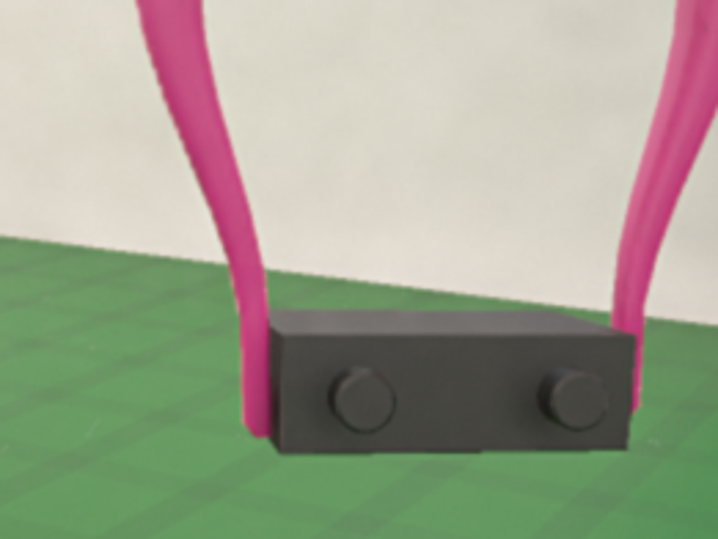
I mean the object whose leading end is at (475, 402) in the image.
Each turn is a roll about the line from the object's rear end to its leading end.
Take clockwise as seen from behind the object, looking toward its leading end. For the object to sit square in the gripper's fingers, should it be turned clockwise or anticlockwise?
clockwise
